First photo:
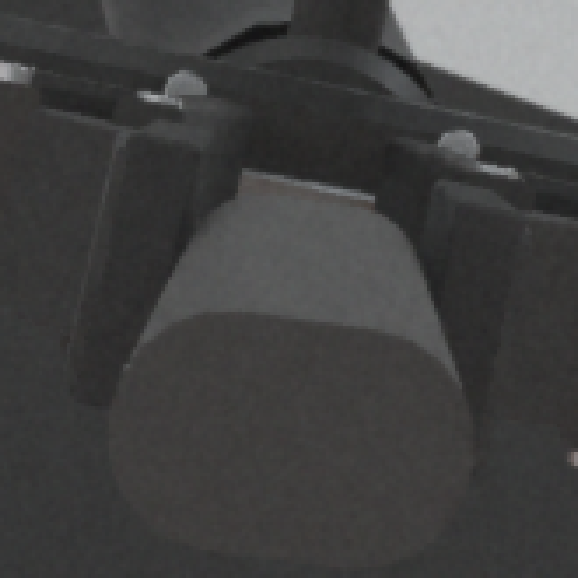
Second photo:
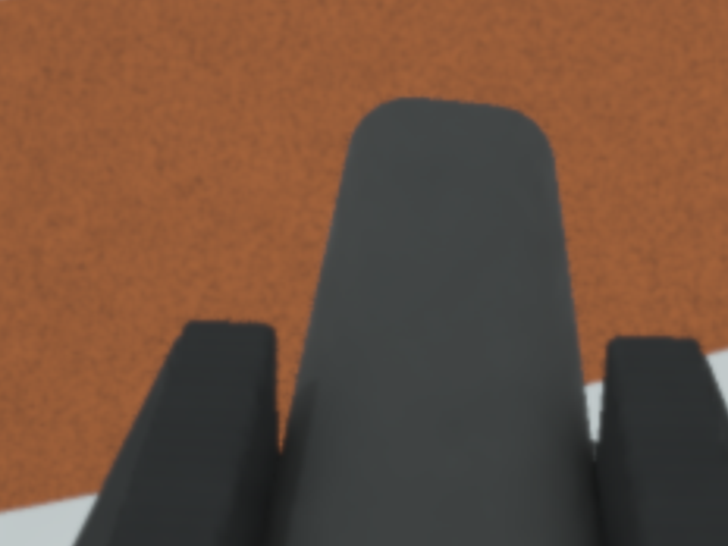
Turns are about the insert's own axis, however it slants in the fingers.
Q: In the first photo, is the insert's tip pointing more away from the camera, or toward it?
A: toward

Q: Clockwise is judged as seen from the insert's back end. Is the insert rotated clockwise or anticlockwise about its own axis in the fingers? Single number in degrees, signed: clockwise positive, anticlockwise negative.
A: 4
